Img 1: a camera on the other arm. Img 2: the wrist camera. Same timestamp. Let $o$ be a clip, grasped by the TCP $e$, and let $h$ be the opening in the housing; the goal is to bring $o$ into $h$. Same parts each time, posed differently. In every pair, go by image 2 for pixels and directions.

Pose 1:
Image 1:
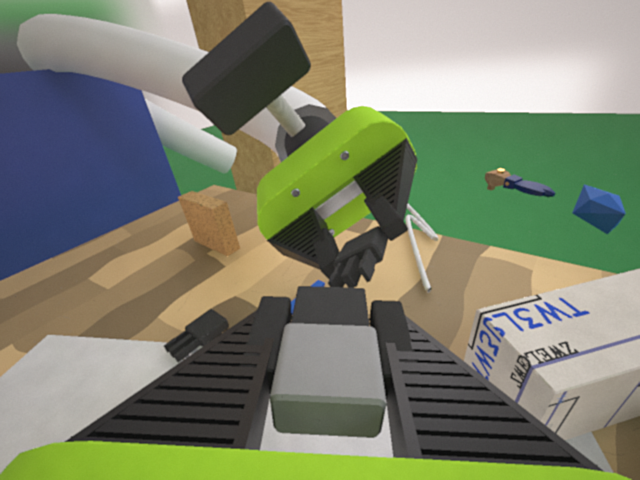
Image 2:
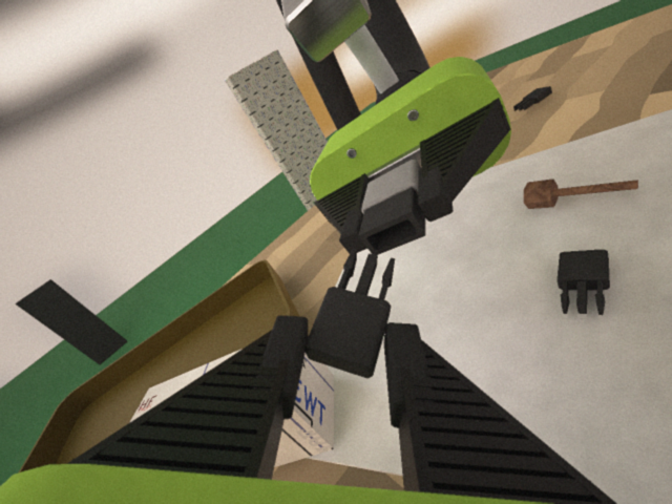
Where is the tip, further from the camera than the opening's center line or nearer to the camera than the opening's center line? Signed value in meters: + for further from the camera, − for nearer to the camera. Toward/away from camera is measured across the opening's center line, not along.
0.0035

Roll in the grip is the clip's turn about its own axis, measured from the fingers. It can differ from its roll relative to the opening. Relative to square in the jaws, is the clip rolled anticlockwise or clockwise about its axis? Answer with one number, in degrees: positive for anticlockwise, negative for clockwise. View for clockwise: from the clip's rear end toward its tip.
3

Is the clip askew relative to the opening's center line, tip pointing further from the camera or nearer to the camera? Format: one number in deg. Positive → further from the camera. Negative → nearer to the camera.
-13
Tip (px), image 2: [373, 258]
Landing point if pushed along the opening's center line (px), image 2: [376, 241]
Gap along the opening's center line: 0.0103 m

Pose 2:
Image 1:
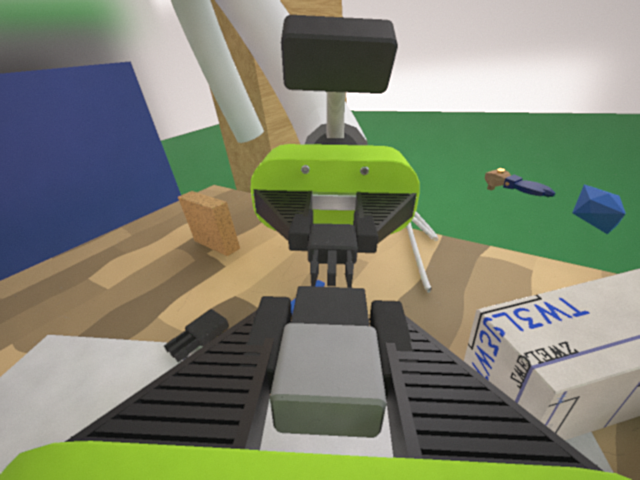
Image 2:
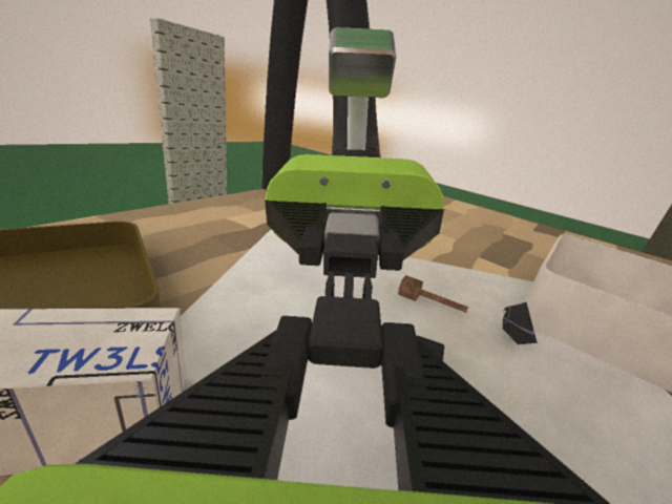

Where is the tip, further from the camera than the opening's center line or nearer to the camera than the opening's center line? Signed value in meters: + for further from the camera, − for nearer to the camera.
0.0000

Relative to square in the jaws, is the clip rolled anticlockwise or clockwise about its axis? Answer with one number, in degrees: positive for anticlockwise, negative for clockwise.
0

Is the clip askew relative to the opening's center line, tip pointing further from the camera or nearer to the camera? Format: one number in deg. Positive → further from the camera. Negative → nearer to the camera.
0
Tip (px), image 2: [349, 279]
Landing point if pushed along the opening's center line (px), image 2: [350, 265]
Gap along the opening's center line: 0.0114 m

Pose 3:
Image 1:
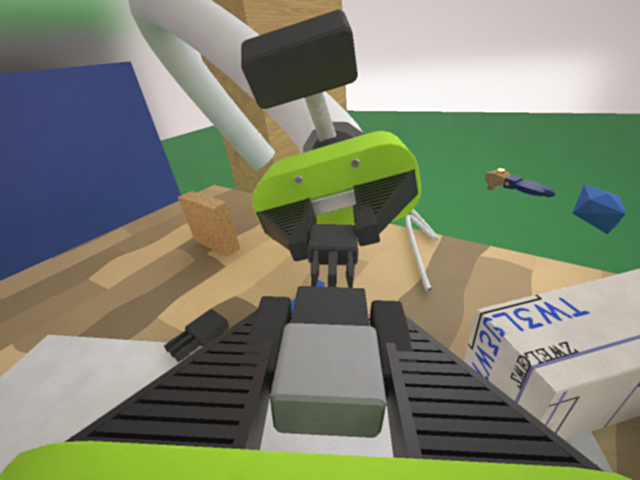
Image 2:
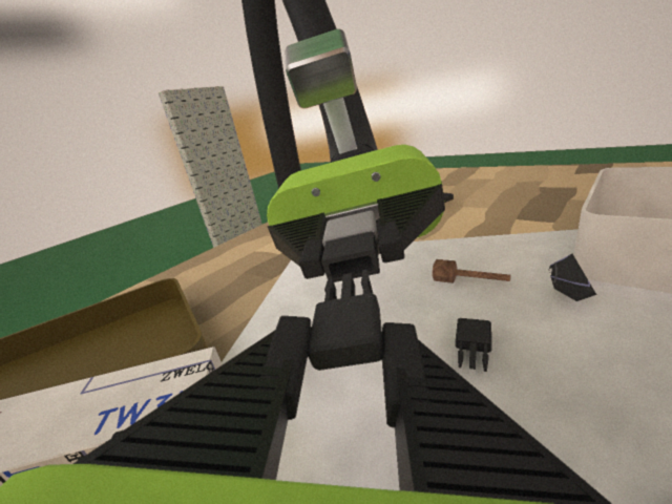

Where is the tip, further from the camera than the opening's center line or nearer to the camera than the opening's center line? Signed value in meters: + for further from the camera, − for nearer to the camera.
-0.0003

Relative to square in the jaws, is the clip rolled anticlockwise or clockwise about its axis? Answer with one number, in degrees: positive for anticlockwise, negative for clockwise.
17

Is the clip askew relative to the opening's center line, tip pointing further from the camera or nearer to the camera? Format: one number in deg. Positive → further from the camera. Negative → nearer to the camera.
0
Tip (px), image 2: [349, 279]
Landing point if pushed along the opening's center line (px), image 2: [350, 266]
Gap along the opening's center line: 0.0102 m
